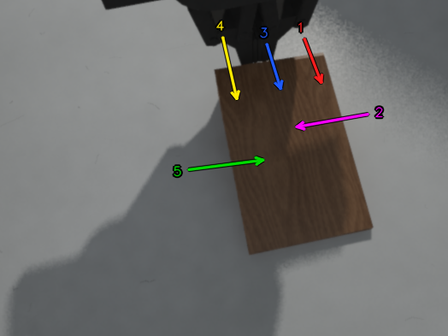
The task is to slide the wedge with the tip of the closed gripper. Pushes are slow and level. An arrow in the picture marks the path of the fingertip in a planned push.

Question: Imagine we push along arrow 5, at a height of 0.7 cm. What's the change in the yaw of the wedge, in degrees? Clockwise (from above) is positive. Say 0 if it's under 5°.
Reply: -11
